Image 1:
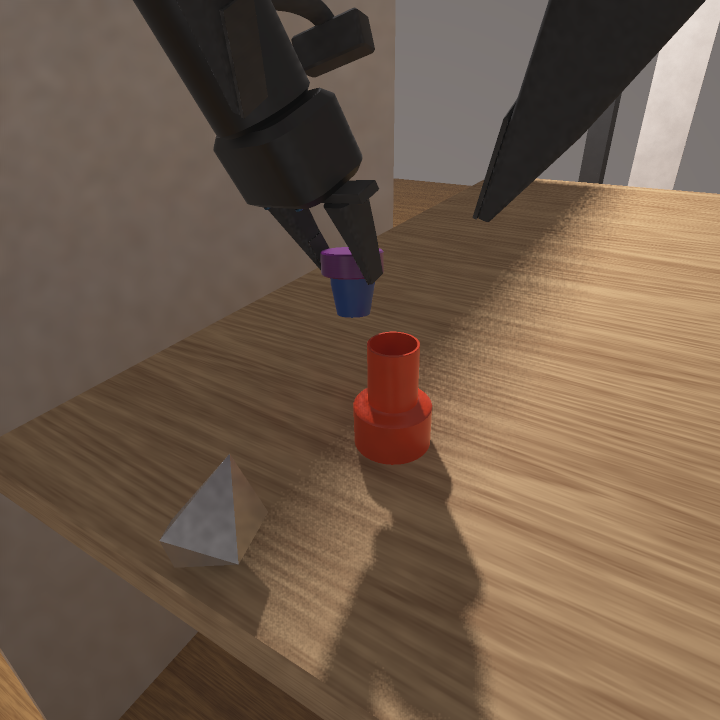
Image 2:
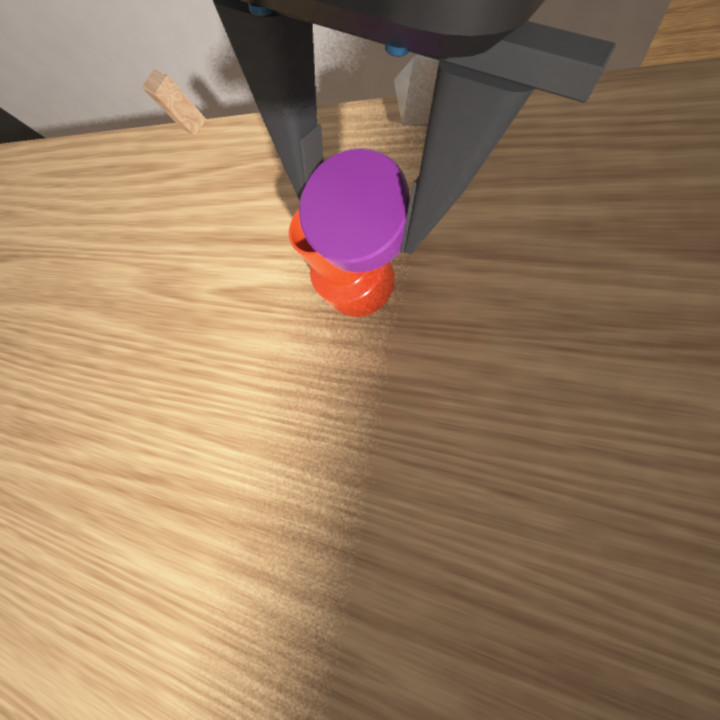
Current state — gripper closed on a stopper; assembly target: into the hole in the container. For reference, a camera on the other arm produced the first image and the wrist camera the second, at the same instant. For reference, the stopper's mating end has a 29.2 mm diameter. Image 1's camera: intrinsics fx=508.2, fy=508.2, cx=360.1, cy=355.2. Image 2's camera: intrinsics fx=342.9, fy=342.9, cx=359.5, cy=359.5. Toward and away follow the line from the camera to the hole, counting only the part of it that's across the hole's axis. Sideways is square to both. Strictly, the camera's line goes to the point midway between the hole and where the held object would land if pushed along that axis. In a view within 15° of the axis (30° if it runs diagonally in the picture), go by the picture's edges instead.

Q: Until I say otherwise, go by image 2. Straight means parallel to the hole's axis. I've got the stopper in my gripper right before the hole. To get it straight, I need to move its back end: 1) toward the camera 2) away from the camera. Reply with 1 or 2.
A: 2
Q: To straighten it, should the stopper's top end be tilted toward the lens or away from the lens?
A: Away from the lens, 11 degrees.
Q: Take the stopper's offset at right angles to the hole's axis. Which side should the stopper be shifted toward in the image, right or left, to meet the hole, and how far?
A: Left, 19.1 mm
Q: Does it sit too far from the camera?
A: No.
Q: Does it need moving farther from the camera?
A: Yes.
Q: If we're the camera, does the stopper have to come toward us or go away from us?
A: away from us
